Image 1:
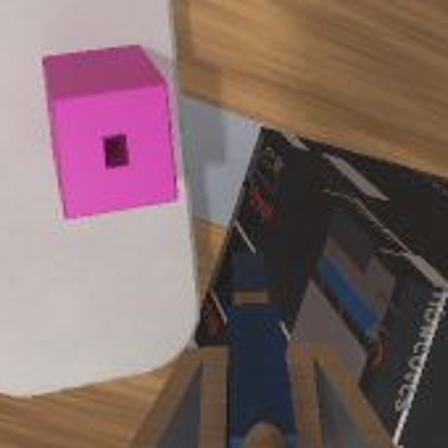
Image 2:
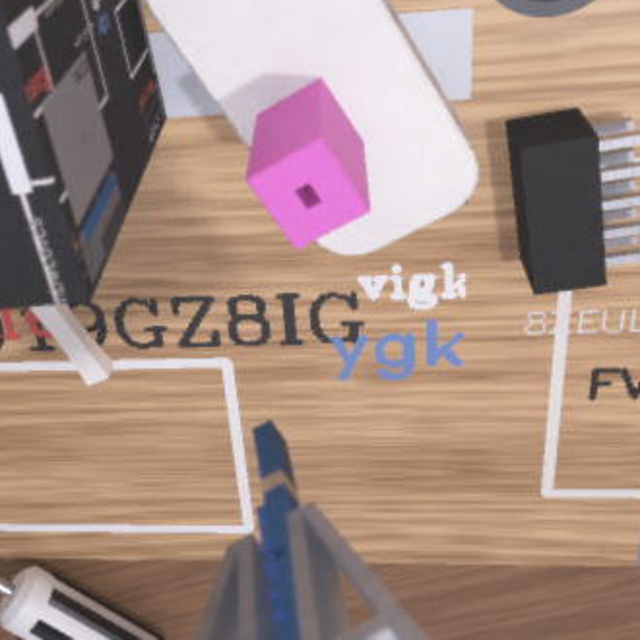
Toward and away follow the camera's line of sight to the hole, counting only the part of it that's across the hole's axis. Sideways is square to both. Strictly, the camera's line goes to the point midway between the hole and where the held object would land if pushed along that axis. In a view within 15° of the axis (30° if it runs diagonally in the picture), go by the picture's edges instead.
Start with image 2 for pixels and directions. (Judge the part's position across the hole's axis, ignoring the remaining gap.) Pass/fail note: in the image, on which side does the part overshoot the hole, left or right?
Left
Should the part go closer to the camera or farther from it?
Closer
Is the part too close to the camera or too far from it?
Too far
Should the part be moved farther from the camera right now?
No
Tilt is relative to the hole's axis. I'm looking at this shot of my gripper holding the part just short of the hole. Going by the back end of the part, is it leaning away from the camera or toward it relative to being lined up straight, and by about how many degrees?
Toward the camera, 5.2°
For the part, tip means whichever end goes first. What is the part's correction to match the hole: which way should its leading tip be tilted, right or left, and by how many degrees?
Right, 10.2 degrees
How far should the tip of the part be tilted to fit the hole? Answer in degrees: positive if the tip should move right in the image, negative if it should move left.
+10.2°
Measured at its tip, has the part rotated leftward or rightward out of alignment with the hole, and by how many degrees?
Leftward, 10.2°
